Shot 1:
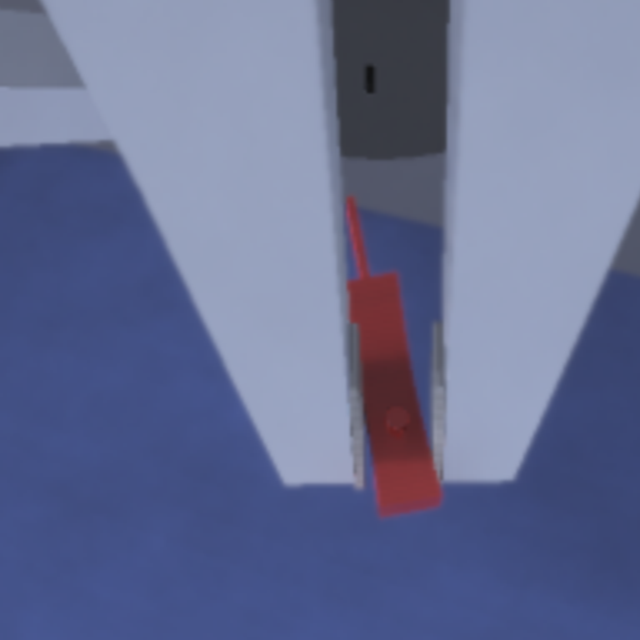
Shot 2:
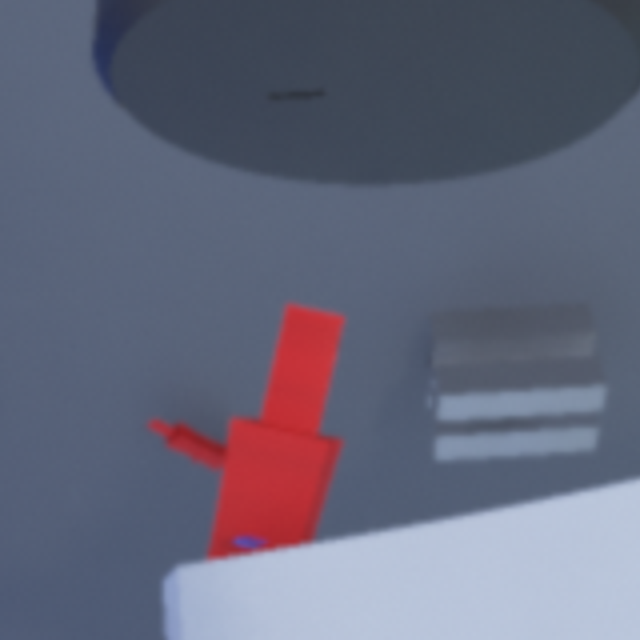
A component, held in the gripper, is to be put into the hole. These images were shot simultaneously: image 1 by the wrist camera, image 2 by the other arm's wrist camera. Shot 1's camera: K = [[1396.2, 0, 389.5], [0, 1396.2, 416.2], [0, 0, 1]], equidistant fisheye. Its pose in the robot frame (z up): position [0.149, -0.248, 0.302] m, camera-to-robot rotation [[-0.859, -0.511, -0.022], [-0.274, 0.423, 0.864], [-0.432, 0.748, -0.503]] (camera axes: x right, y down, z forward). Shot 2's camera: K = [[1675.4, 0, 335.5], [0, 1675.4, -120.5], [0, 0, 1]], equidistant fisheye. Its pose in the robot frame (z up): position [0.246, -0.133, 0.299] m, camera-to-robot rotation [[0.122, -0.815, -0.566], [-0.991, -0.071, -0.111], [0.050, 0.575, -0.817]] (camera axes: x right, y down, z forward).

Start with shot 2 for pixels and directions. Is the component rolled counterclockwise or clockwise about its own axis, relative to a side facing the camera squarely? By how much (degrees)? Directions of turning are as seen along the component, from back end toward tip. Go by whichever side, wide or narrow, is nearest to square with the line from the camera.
Unclear from this view: probably between 13.0 degrees clockwise and 19.0 degrees counterclockwise. I'd look again from closer, or from another side.
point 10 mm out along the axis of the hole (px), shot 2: (294, 224)
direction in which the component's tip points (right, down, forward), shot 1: [-0.19, -0.96, 0.20]
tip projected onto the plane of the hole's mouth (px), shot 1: (364, 68)
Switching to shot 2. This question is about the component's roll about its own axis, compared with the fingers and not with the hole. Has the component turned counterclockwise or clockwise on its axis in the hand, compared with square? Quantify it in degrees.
1.4 degrees clockwise
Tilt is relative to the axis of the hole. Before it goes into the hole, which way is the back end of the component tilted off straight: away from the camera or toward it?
The back end is tilted 17.5° away from the camera.
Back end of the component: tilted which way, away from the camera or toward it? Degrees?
Away from the camera, 17.5°
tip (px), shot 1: (350, 203)
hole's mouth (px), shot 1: (370, 79)
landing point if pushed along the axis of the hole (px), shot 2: (317, 90)
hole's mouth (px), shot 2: (296, 95)
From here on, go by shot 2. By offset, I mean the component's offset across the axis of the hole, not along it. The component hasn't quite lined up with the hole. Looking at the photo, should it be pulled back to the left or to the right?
It should be pulled back to the left.
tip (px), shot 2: (315, 310)
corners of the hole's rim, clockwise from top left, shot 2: (267, 94), (323, 90), (325, 96), (269, 99)
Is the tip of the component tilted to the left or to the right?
The tip is tilted to the right.
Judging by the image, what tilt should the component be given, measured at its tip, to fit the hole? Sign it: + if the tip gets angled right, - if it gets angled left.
-12.3°
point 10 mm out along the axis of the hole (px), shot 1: (362, 158)
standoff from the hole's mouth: 16.5 mm
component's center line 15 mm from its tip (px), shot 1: (381, 359)
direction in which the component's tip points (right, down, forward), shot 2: [0.22, -0.94, 0.26]
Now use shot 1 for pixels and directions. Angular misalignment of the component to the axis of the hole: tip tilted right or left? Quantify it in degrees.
15.9 degrees left
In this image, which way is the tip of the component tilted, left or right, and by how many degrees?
Left, 15.9 degrees
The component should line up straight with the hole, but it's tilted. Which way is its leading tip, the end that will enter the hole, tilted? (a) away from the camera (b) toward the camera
b
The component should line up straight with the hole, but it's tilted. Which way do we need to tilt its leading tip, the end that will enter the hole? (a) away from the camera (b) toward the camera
a
